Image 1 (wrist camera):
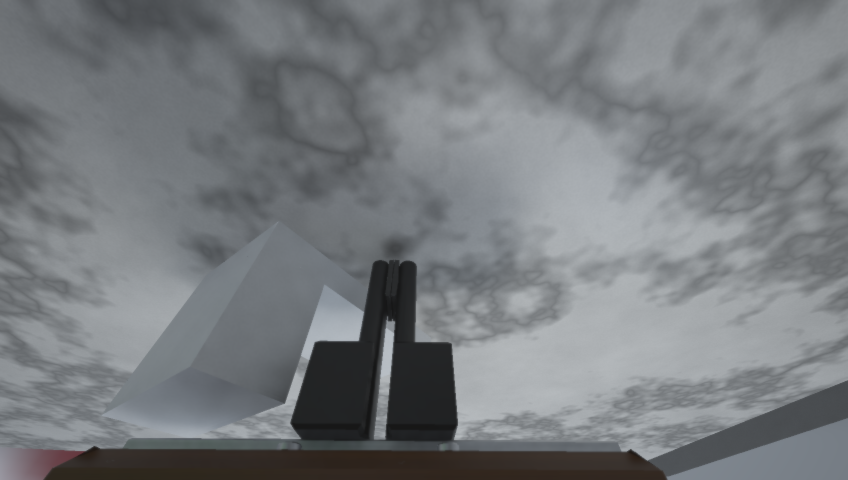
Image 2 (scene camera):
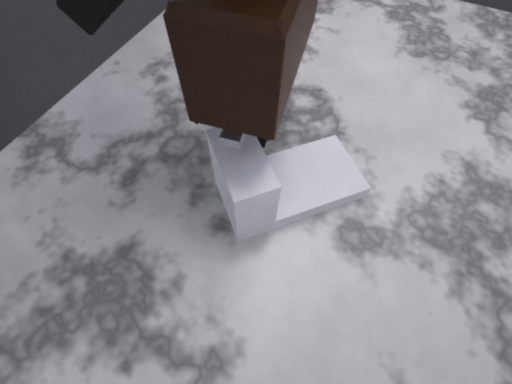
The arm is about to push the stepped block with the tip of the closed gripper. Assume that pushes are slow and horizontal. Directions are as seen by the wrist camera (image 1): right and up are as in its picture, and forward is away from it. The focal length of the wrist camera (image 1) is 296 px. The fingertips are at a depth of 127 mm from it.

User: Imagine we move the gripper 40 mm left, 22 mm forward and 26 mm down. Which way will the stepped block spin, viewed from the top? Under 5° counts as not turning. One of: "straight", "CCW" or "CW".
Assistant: CW

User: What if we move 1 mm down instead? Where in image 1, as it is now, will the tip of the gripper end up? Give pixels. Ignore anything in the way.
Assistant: [395, 275]
